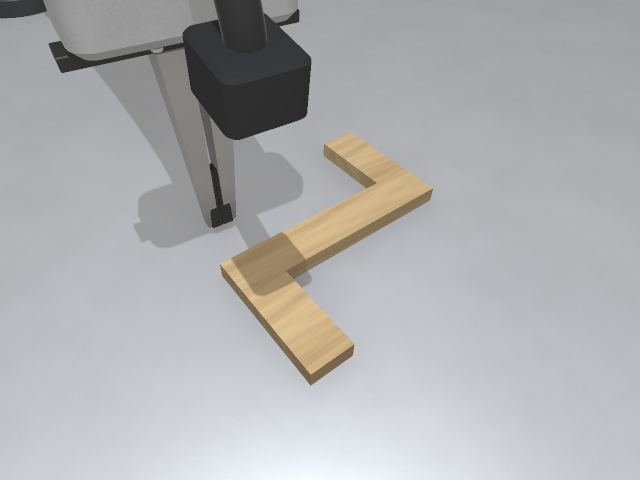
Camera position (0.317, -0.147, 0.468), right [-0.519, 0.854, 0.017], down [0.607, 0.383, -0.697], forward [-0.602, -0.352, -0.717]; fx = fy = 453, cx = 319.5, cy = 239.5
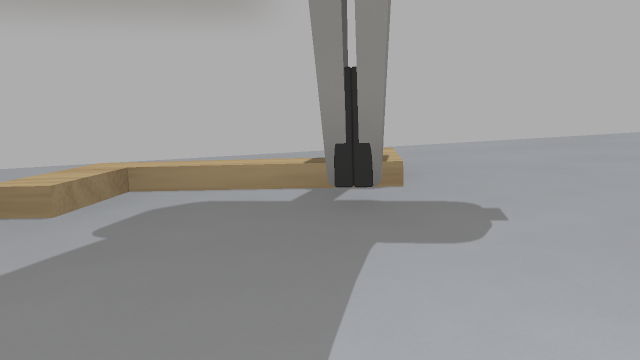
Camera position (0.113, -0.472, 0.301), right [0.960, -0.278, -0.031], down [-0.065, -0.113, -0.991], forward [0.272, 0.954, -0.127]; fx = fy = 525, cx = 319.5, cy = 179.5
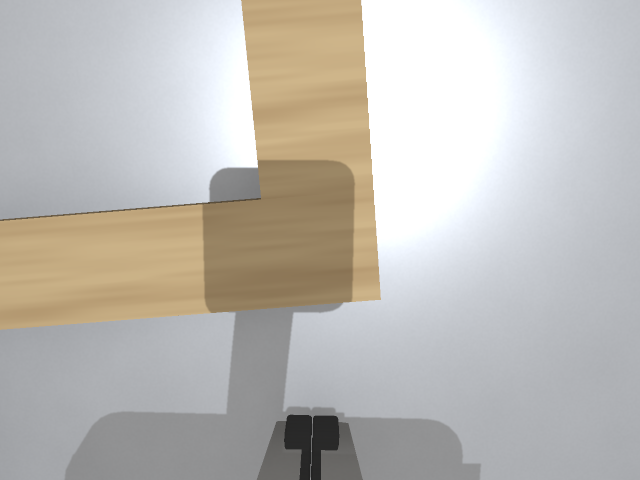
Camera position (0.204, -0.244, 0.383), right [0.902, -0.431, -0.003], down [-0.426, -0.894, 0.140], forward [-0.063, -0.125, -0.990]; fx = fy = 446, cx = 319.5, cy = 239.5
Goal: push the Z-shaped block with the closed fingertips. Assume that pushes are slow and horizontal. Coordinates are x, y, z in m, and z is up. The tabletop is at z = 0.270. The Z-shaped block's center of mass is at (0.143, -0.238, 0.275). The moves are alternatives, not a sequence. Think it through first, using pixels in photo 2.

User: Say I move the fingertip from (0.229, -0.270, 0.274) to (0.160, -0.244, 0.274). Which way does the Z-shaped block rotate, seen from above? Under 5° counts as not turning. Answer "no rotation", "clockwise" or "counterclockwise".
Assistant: Center of mass: (239, 173)
Path: (449, 171) to (280, 174)
Looking along the push, its line passes 0.001 m right of the center of mass.
That leaves almost no lever to turn it.
Answer: no rotation

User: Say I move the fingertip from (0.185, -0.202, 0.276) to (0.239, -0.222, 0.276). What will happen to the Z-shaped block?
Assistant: Center of mass: (239, 173)
Path: (310, 161) to (419, 158)
Looking along the push, its line passes 0.049 m left of the center of mass.
Pushing on the left turns it clockwise.
Answer: It slides, and turns clockwise by about 15° (seen from above).

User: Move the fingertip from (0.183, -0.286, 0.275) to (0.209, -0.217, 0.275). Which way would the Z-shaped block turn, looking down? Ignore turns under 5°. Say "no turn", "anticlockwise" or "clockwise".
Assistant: Center of mass: (239, 173)
Path: (362, 181) to (362, 162)
Looking along the push, its line passes 0.055 m right of the center of mass.
Pushing on the right turns it counterclockwise.
Answer: anticlockwise
